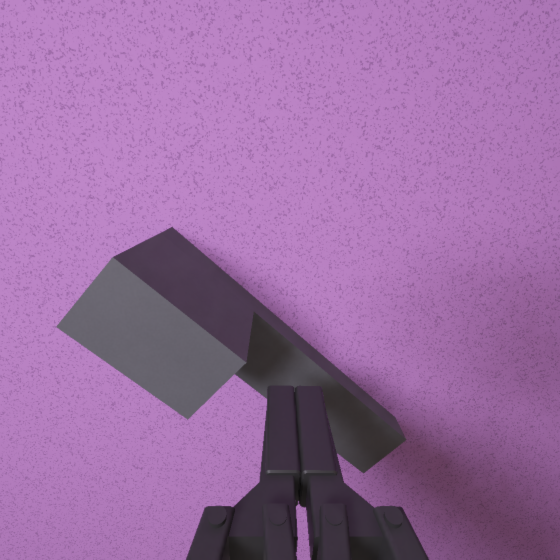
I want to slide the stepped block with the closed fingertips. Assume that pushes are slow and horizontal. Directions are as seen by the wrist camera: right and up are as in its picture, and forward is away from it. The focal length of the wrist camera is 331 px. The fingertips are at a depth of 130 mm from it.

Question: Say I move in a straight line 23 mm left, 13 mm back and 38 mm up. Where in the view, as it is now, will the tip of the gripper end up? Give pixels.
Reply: [231, 307]

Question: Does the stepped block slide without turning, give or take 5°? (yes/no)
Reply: no
